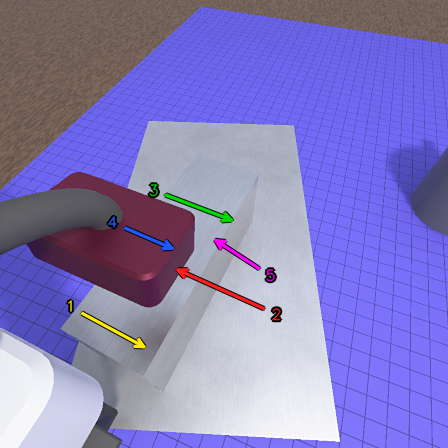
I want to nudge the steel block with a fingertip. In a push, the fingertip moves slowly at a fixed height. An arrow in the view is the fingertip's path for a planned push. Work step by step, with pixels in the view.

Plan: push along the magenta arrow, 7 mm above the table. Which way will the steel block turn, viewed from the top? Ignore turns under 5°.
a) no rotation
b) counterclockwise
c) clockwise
Center of mass: (182, 260)
Path: (258, 268) to (216, 240)
Looking along the push, its line passes 49 mm right of the center of mass.
Pushing on the right turns it counterclockwise.
Answer: b
